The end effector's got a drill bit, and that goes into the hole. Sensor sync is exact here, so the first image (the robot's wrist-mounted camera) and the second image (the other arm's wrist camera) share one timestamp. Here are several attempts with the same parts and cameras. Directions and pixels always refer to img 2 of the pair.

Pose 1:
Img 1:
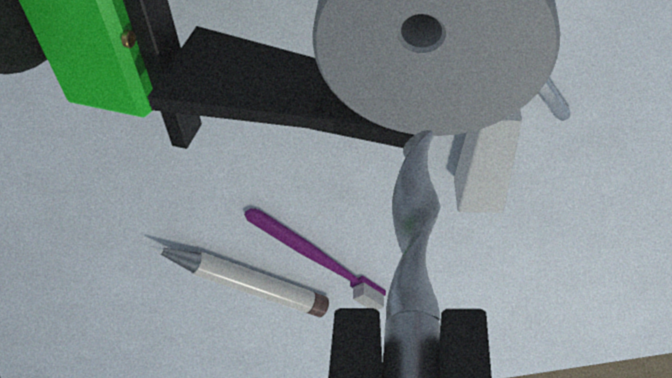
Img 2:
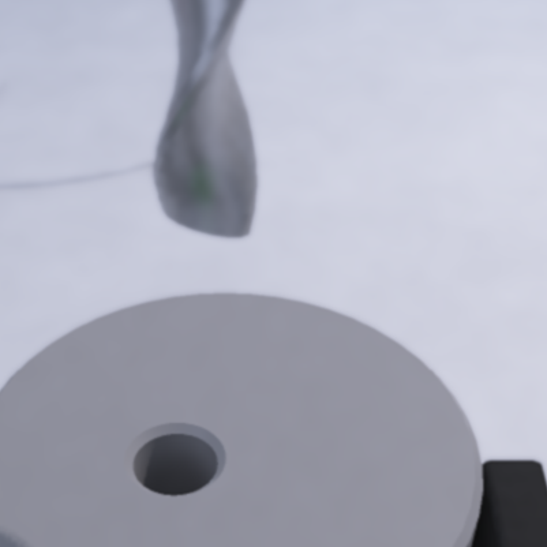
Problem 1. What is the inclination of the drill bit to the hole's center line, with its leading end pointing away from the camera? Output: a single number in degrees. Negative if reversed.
0

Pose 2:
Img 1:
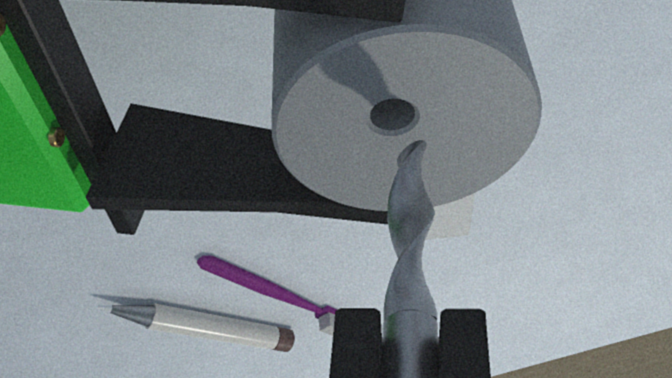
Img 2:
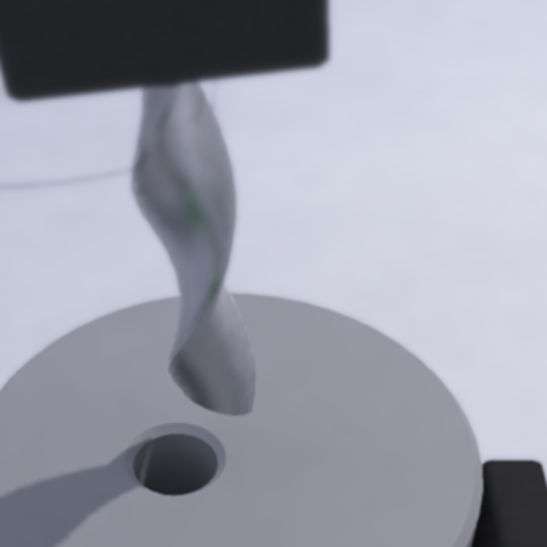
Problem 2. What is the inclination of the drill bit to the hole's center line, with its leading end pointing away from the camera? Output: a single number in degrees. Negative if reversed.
6
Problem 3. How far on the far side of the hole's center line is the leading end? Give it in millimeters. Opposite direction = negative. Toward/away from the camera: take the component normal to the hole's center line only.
3
